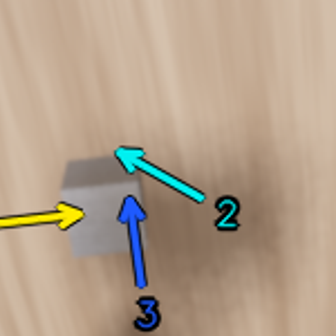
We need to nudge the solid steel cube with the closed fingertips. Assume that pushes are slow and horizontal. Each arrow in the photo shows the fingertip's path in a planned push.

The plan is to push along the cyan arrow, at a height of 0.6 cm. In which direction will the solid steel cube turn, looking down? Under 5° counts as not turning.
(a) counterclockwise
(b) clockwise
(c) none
a
